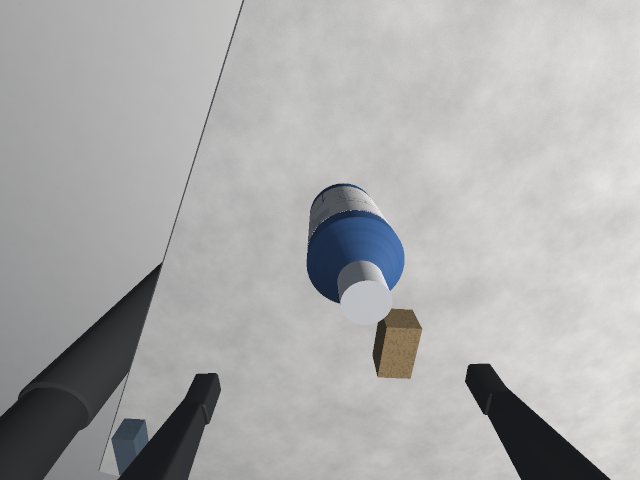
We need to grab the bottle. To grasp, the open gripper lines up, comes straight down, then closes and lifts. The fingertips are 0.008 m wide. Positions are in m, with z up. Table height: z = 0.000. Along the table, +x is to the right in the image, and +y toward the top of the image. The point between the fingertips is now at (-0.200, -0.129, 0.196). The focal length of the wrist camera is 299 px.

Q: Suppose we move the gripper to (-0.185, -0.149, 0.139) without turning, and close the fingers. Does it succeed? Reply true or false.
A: false

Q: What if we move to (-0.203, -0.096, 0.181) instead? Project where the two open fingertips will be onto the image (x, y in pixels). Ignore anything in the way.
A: (214, 298) and (455, 290)
